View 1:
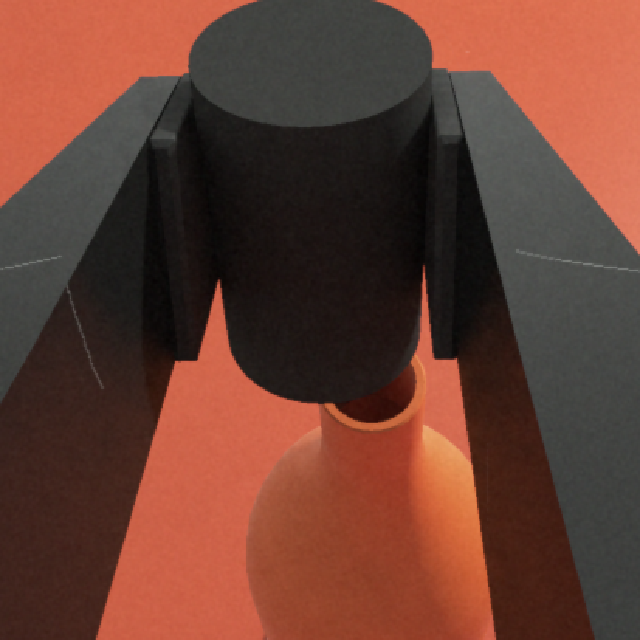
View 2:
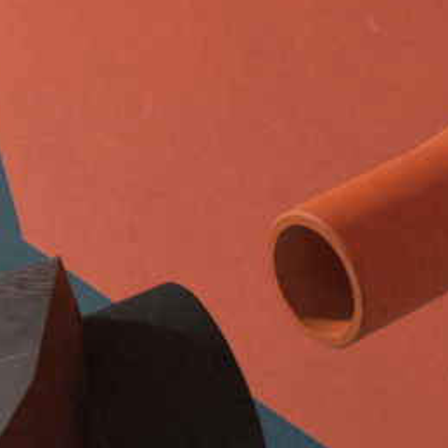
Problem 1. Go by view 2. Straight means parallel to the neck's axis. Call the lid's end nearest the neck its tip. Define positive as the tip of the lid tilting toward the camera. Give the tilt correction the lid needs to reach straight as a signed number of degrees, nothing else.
-10
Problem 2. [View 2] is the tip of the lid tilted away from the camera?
no
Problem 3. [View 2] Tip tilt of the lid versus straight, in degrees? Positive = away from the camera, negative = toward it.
-10°
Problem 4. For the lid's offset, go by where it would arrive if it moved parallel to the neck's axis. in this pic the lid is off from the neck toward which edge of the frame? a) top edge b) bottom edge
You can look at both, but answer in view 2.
b
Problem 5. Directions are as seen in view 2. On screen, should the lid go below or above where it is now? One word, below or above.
above
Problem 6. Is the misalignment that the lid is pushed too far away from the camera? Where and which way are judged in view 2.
Yes
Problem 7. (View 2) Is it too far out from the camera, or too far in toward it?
Too far out from the camera, 1.6 mm.
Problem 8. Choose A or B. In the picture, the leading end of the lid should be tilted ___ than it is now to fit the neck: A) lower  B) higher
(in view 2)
B
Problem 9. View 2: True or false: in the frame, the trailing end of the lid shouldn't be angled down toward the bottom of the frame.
False
